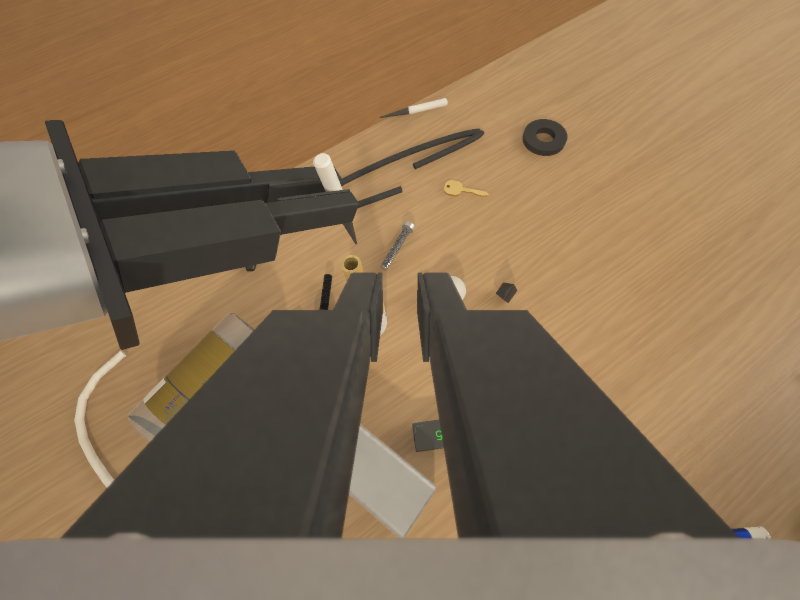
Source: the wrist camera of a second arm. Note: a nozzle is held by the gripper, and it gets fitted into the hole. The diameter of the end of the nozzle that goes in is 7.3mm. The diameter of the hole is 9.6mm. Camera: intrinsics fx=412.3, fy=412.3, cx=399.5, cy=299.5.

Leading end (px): [356, 243]
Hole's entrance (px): [351, 263]
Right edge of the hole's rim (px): [358, 261]
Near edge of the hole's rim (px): [352, 269]
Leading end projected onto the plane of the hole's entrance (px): [358, 252]
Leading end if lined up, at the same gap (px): [348, 254]
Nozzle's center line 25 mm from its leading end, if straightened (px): [350, 220]

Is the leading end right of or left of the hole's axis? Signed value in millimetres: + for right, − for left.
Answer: 6.6

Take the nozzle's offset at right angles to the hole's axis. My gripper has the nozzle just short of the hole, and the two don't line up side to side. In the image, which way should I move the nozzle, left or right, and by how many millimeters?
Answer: Left, 6.6 mm

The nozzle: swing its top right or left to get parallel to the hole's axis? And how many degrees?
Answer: Right, 5 degrees

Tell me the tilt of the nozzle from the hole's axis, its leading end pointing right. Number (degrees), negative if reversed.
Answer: 5

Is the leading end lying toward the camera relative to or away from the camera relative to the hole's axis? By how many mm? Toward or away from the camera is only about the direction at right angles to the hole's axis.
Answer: Away, 6.5 mm

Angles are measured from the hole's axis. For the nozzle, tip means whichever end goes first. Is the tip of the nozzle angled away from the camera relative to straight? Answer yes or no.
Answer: yes
